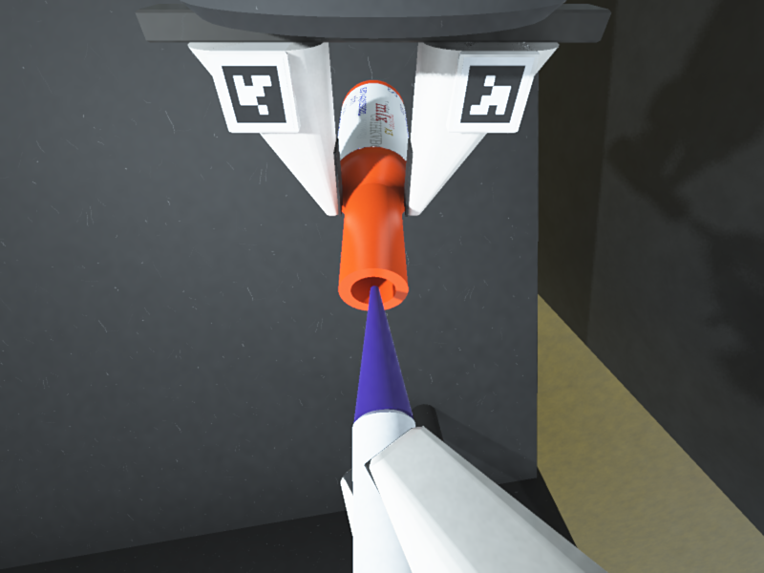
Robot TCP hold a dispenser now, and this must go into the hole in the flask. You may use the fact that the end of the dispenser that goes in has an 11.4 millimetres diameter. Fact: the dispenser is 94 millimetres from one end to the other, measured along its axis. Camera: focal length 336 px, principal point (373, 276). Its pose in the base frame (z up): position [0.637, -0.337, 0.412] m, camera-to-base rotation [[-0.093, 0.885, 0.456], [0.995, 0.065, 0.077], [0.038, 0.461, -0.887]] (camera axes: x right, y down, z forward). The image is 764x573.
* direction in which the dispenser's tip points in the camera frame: [-0.05, -0.68, 0.73]
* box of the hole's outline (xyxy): [350, 276, 396, 304]
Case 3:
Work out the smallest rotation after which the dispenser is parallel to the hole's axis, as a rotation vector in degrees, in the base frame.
[2, 7, -1]
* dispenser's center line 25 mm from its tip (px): (380, 372)
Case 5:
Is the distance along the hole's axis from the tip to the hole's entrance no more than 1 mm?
yes
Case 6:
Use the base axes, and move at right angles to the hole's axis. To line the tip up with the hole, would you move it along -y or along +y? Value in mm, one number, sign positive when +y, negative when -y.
-0.2
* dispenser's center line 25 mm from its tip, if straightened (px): (375, 378)
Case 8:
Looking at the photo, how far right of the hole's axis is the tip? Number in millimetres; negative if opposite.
0.4
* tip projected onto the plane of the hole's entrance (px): (374, 288)
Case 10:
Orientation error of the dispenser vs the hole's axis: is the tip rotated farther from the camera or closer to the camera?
farther
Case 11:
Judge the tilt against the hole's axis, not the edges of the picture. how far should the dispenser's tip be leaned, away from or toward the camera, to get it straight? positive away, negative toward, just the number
-7°
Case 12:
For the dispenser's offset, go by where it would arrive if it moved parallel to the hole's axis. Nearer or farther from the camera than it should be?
nearer
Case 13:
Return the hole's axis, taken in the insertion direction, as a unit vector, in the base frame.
[-0.38, 0.00, -0.92]
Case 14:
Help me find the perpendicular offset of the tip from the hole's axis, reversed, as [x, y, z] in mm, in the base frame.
[1.3, -0.2, -0.5]
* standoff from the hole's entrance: 0.3 mm
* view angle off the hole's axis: 52°
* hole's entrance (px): (373, 291)
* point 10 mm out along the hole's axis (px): (373, 322)
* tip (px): (374, 288)
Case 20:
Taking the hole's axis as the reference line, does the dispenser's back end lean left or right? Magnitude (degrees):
3° right
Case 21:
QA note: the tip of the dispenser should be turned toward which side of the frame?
Right
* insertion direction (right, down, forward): [0.00, -0.76, 0.65]
